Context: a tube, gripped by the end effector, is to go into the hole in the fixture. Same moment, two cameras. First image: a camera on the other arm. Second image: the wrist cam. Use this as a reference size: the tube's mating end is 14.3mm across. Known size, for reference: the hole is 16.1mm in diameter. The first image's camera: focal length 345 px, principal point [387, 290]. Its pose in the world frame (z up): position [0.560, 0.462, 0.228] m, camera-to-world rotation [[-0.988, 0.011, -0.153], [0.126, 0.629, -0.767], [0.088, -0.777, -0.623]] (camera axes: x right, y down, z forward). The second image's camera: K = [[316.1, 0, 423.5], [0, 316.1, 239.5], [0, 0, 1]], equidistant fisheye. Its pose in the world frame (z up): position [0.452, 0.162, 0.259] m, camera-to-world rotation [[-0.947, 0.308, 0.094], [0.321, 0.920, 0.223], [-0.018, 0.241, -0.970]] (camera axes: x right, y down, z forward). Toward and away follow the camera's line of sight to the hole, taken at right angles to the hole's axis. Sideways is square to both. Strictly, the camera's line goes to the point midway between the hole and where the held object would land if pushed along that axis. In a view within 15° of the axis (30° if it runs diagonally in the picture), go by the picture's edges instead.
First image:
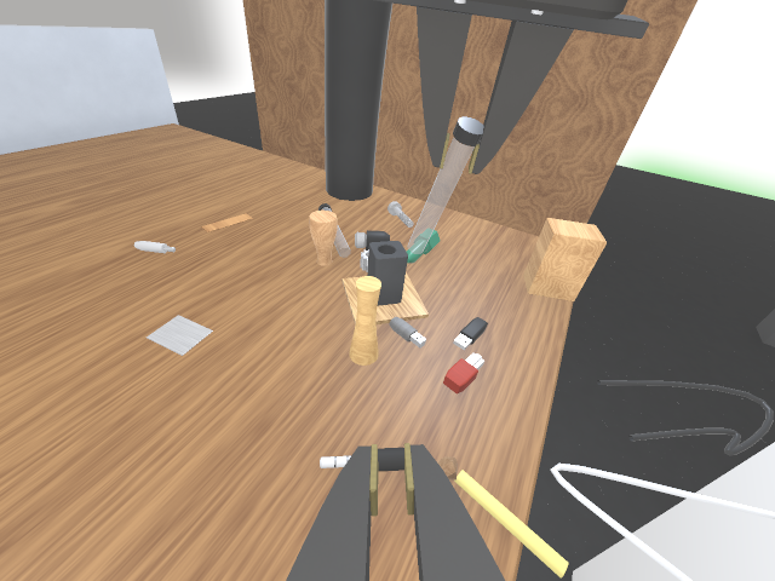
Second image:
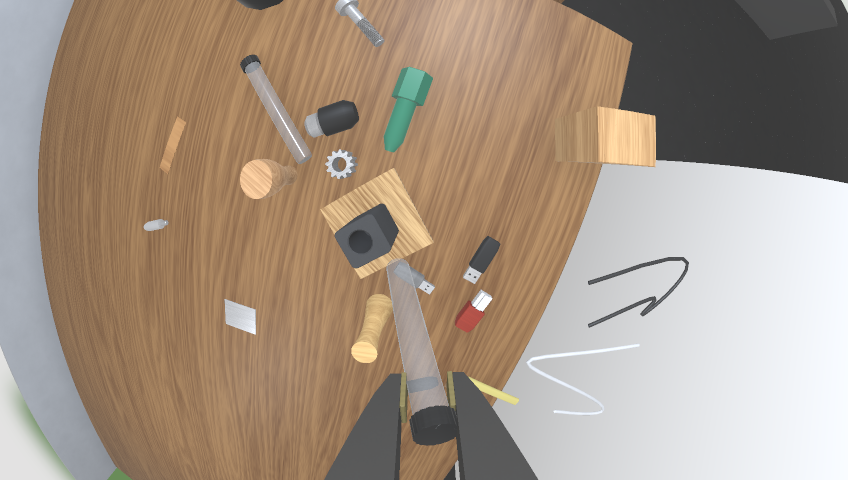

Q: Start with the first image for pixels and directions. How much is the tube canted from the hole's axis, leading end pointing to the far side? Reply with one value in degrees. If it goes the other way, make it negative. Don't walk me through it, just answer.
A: 16
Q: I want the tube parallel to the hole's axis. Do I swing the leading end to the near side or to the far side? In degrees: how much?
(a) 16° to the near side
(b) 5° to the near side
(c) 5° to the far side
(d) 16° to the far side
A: a
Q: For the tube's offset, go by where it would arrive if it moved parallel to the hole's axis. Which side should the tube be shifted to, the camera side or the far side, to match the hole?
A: The far side, 14.9 mm.
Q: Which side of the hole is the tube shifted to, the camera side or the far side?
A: The camera side, 14.9 mm.
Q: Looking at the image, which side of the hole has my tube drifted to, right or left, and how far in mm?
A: Right, 24.9 mm
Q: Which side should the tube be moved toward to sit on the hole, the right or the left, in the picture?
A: left
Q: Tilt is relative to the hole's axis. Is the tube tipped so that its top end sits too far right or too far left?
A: right
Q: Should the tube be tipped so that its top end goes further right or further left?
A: left
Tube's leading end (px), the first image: [415, 248]
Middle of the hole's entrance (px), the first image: [386, 249]
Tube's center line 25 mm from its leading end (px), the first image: [424, 228]
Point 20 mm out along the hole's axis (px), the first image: [388, 229]
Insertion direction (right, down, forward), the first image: [-0.09, 0.78, 0.62]
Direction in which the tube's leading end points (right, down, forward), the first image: [-0.23, 0.55, 0.80]
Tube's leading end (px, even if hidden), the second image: [397, 267]
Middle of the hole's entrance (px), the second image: [360, 242]
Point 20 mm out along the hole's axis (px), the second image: [353, 250]
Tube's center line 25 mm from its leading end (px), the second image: [403, 291]
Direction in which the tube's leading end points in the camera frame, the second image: [-0.19, -0.47, 0.86]
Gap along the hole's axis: 13.7 mm
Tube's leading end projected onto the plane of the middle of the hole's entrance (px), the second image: [399, 260]
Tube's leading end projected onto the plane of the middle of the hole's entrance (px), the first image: [413, 261]
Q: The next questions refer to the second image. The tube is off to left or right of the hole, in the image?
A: Right
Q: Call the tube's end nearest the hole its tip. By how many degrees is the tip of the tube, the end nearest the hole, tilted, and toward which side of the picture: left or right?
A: 17° to the left
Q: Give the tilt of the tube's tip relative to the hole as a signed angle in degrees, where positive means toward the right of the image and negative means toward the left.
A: -17°
